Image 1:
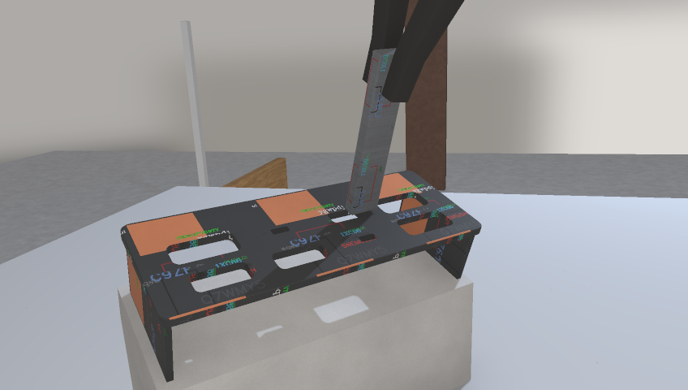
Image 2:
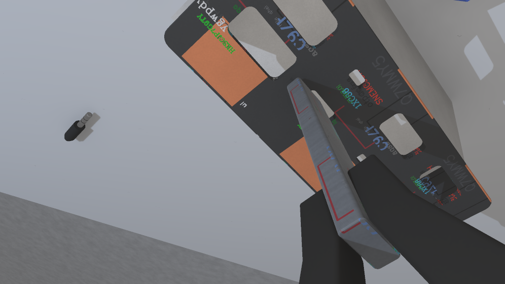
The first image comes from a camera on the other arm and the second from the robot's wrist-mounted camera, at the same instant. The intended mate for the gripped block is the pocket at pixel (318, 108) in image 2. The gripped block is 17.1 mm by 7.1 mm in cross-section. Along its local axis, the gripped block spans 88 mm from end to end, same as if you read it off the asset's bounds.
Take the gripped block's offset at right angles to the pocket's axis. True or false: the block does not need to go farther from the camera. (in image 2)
False
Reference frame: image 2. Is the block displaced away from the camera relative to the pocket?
No
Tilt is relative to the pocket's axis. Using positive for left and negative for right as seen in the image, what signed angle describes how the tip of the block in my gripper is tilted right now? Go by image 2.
4°
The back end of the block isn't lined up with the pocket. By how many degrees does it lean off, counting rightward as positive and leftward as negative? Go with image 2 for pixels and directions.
+4°
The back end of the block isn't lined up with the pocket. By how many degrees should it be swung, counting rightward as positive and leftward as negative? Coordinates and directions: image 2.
-4°
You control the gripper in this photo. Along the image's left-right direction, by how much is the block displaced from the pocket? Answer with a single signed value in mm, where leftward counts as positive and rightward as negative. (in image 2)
+4.3 mm
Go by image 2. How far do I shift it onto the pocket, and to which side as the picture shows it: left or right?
4.3 mm to the right
